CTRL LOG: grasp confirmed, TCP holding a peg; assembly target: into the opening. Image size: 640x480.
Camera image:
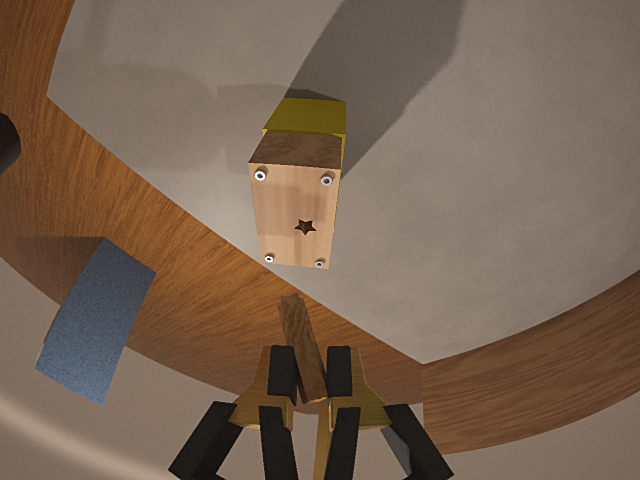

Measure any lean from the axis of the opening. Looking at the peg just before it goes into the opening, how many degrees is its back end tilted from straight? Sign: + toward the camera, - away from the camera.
-1.6°

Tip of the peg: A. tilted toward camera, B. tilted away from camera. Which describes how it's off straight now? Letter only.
A

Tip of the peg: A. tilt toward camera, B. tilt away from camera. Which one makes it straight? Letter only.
B

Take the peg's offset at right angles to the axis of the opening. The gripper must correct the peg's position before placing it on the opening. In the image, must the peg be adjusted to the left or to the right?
To the right

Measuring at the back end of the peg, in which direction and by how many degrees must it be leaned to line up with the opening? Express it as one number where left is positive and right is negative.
+21.4°

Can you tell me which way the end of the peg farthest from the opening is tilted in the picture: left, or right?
Right

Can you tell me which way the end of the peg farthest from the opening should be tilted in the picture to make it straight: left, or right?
Left
